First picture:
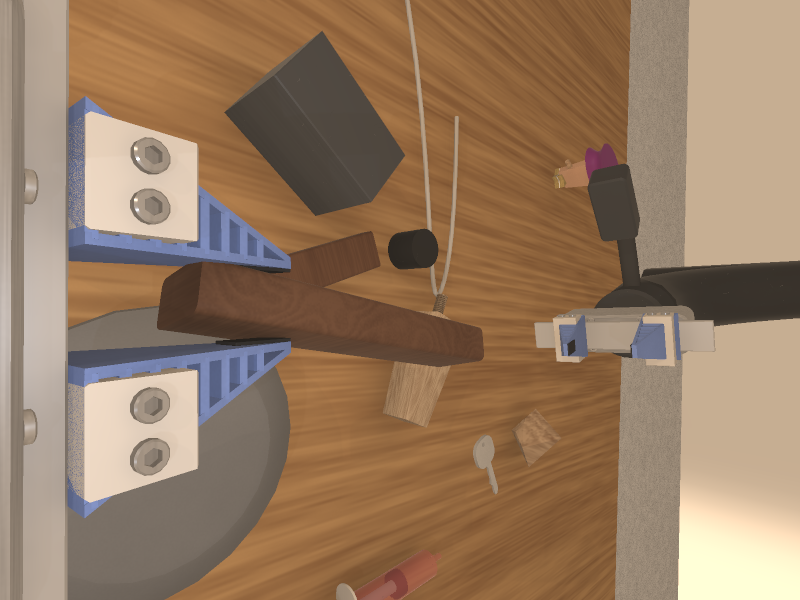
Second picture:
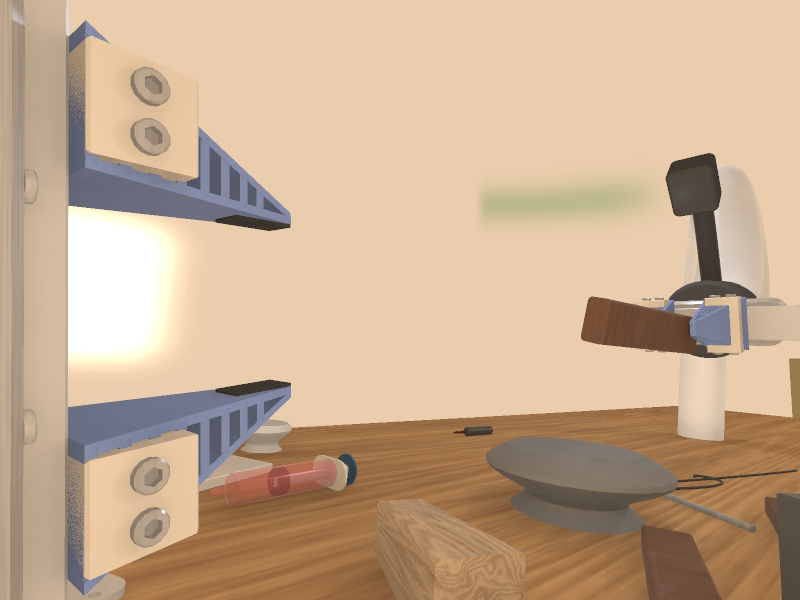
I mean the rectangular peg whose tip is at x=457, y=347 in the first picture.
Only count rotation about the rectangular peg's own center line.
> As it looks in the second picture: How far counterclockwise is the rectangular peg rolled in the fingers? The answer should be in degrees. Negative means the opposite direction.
-12.0
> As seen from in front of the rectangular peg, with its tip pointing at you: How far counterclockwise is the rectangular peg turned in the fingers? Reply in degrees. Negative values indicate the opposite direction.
-12.0
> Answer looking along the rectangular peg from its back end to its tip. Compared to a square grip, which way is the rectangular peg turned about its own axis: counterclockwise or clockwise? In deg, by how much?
Counterclockwise, 12.0°
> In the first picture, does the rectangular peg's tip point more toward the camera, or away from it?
Away
